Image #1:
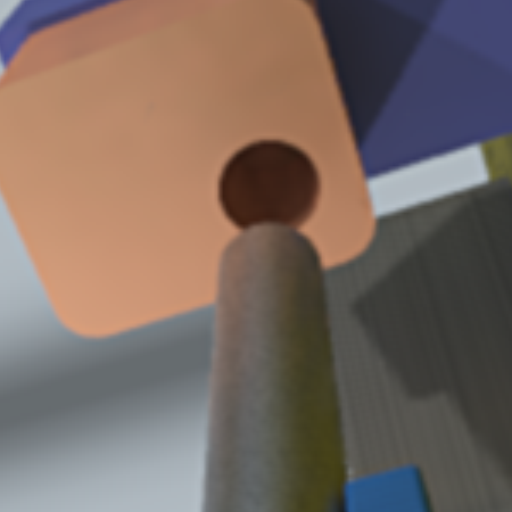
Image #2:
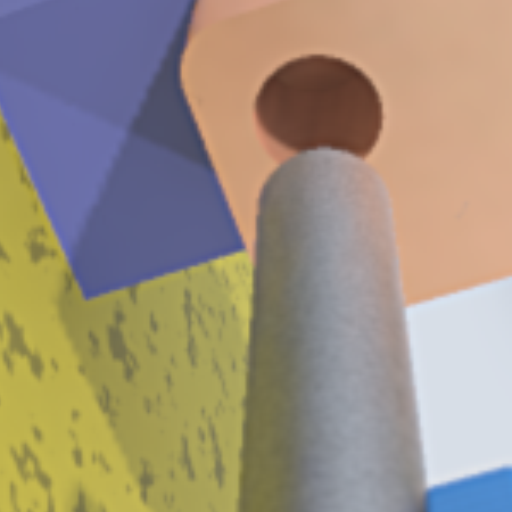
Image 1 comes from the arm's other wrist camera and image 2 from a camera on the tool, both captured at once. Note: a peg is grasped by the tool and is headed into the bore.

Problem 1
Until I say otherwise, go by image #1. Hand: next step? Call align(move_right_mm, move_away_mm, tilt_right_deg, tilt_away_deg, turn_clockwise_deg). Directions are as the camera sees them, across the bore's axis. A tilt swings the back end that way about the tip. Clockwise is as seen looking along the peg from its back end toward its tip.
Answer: align(0.4, -0.7, 0, 0, 0)
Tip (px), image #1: [269, 272]
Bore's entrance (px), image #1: [269, 189]
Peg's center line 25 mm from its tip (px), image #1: [271, 338]
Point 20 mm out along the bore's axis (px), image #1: [270, 226]
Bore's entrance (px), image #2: [318, 116]
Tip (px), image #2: [324, 211]
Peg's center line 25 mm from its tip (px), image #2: [327, 294]
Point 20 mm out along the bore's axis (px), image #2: [319, 162]
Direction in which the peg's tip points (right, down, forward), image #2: [0.06, -0.51, 0.86]
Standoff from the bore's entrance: 40 mm
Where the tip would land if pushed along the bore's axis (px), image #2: [320, 112]
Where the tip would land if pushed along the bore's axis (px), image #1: [267, 193]
